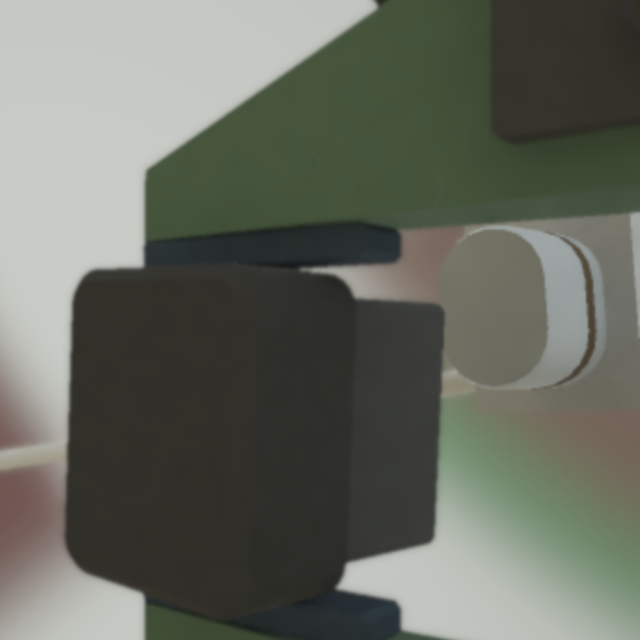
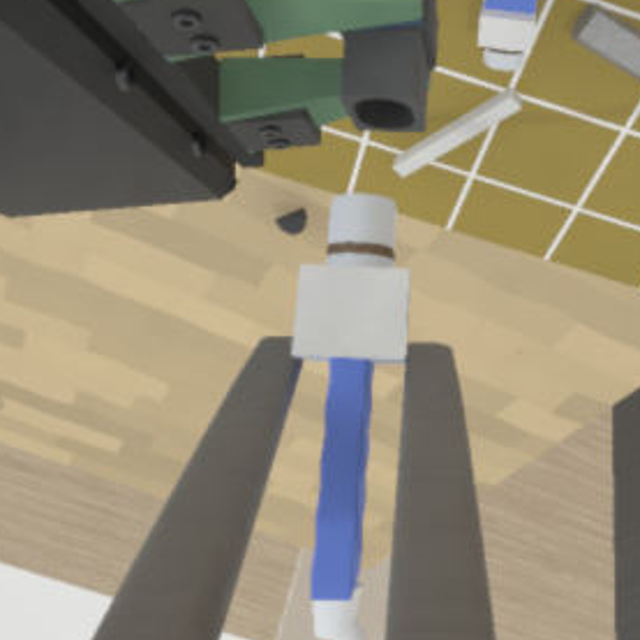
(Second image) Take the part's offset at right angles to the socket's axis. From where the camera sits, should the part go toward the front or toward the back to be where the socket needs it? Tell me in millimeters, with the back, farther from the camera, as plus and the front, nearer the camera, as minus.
+8.9 mm
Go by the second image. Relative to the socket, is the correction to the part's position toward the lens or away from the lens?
Away from the lens
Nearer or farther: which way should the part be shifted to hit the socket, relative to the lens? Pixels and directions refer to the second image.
Farther
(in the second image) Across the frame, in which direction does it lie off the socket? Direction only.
left
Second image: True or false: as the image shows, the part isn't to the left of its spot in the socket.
False
